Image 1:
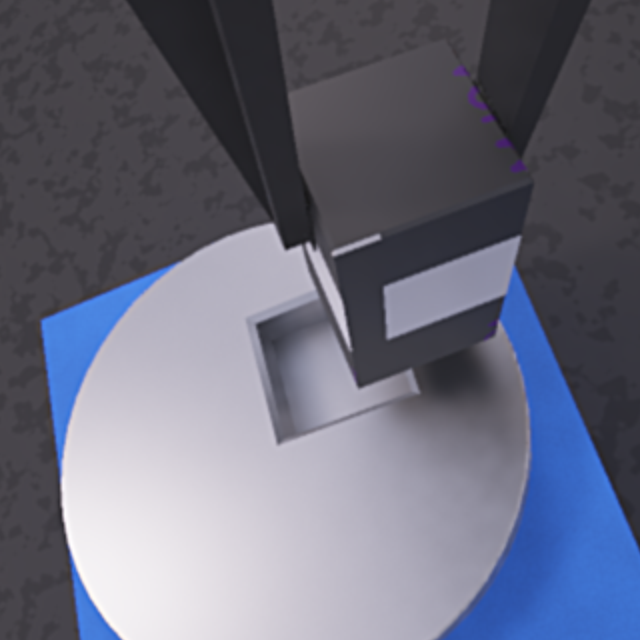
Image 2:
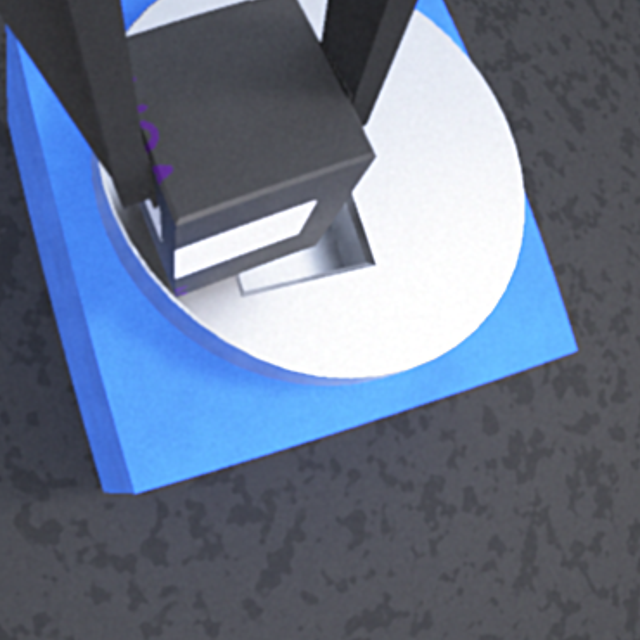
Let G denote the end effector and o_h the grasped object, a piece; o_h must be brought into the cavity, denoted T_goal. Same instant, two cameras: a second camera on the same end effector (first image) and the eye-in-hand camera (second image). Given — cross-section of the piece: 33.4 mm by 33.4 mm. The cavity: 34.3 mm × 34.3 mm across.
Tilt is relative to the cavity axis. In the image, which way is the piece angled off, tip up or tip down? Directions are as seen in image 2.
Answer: Tip up

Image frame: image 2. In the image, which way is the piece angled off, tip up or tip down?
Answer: Tip up

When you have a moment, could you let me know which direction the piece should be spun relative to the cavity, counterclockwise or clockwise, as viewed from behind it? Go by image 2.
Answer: Clockwise

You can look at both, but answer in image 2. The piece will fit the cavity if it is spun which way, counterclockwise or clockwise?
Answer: clockwise

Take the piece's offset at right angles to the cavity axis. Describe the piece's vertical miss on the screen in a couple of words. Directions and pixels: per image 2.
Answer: Too far down

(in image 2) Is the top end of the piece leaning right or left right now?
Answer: Left

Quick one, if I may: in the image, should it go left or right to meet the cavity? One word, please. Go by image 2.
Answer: right

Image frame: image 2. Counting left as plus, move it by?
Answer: -21.2 mm

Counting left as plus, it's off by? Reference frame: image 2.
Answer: 21.2 mm
